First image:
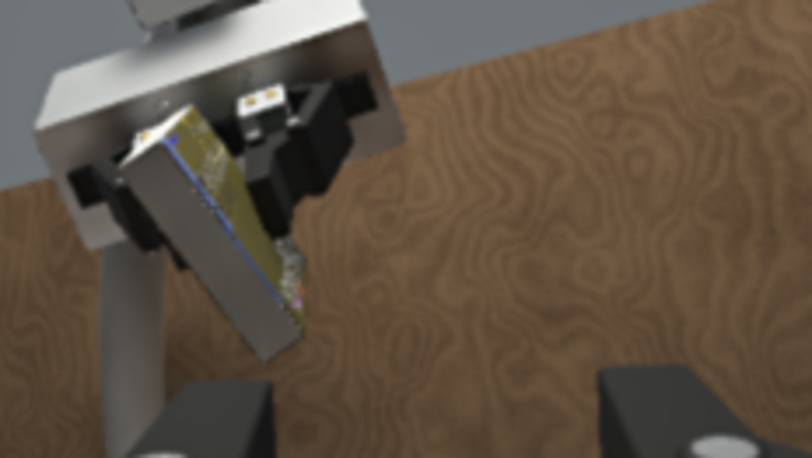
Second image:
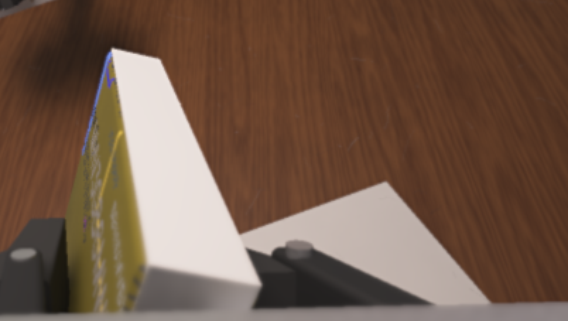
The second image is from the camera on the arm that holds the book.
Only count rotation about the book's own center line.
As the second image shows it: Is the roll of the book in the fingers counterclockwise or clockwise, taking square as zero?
clockwise
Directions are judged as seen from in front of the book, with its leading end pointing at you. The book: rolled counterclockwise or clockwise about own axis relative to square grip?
counterclockwise
